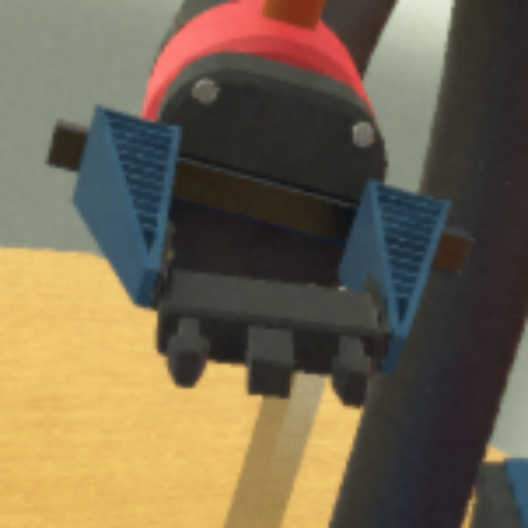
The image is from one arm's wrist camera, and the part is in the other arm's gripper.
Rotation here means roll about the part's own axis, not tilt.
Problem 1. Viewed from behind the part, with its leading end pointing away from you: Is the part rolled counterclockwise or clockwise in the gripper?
clockwise

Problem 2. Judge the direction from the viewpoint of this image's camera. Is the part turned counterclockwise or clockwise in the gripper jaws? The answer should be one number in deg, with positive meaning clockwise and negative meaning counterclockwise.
-8
